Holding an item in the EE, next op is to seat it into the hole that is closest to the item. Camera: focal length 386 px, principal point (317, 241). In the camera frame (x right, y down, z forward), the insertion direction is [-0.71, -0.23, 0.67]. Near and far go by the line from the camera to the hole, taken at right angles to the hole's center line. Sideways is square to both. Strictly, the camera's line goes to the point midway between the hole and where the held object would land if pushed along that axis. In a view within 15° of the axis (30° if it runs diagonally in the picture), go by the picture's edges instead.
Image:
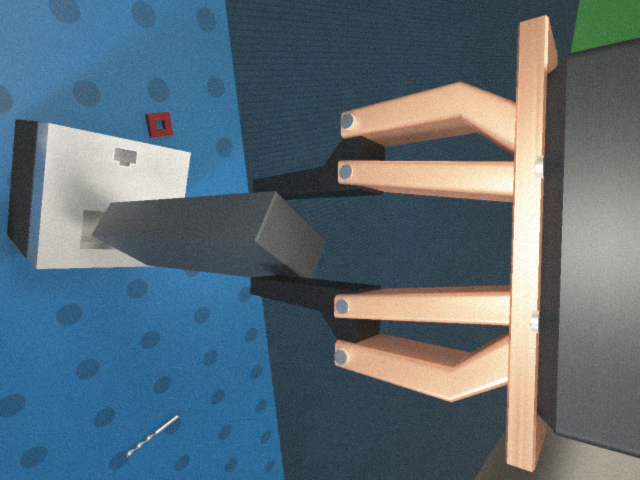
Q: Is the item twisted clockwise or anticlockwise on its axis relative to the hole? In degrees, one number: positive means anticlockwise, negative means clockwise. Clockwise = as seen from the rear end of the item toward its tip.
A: -28
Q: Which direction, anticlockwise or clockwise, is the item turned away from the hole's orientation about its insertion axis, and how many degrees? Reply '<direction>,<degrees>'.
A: clockwise,28
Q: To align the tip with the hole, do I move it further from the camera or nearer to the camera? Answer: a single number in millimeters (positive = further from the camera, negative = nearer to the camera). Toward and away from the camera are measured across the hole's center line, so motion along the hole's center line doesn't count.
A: 3.1
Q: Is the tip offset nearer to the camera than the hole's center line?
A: yes
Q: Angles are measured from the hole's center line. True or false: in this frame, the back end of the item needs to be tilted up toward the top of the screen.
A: False
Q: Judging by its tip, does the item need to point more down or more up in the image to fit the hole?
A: up
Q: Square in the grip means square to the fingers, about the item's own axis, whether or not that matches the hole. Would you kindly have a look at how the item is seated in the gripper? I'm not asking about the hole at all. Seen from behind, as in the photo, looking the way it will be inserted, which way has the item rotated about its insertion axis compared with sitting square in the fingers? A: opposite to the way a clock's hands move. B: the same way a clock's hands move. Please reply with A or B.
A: B
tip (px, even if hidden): (129, 235)
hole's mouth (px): (117, 231)
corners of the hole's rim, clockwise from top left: (83, 210), (150, 214), (146, 249), (79, 249)
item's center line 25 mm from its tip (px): (154, 236)
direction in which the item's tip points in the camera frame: [-0.80, -0.03, 0.59]
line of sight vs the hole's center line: 22 deg
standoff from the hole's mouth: 23.9 mm
